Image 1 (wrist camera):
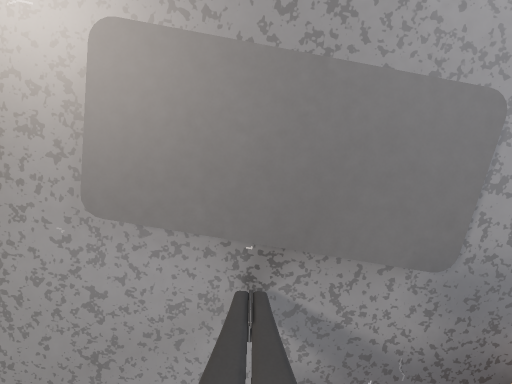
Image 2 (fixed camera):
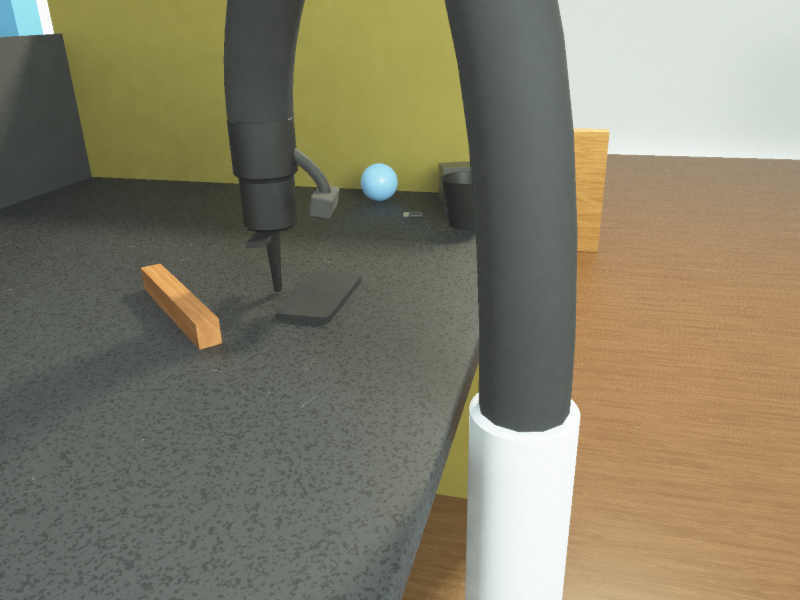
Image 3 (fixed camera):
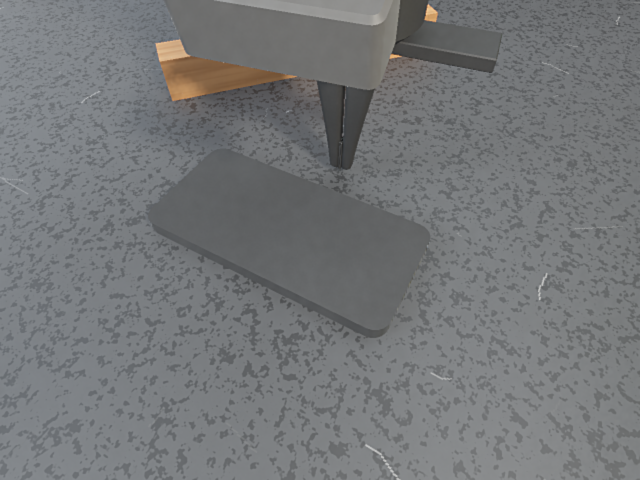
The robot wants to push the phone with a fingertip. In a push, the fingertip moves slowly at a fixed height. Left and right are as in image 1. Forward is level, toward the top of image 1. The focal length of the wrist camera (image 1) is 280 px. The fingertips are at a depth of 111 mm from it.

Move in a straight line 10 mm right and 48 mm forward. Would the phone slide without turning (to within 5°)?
Yes.

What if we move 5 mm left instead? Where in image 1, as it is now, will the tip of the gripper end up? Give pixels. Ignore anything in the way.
[238, 298]

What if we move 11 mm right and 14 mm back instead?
[278, 328]
